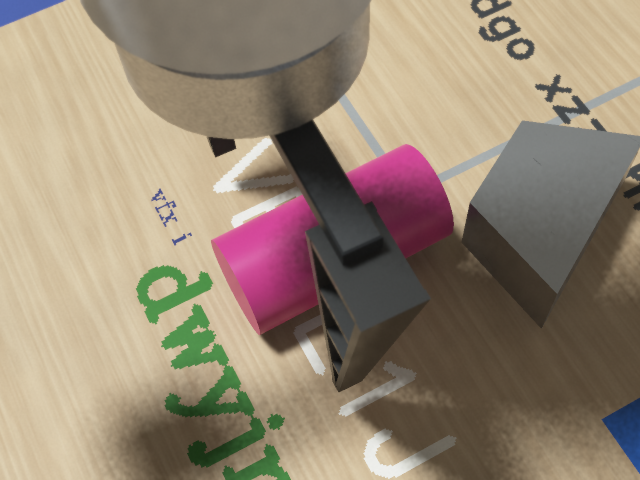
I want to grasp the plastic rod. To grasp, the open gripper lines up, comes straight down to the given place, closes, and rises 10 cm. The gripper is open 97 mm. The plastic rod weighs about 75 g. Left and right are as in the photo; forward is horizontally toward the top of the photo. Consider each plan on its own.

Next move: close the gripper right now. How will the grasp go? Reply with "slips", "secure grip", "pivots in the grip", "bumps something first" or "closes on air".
secure grip

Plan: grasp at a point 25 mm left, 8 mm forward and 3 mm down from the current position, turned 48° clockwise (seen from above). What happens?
A finger catches its edge, and pushes it aside.

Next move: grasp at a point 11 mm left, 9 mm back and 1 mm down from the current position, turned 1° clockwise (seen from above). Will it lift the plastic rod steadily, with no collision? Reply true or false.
true

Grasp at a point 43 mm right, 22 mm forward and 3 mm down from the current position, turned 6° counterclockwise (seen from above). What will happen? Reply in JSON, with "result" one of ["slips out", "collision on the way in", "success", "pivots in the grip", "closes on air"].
{"result": "success"}

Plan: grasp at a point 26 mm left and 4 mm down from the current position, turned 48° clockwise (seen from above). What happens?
A finger catches its edge, and pushes it aside.

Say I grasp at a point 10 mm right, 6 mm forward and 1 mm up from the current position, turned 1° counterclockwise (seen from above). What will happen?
It's held firmly, and lifts cleanly.

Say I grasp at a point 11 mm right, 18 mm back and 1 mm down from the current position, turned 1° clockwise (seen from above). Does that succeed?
Yes.

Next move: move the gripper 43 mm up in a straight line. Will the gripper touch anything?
No

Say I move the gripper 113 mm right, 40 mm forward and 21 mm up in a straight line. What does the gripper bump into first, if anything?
Nothing

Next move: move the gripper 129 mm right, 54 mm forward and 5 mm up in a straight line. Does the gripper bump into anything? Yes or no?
Yes

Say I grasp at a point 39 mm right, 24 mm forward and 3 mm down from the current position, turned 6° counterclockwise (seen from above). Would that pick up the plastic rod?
Yes.

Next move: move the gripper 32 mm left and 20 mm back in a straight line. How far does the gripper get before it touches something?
All the way
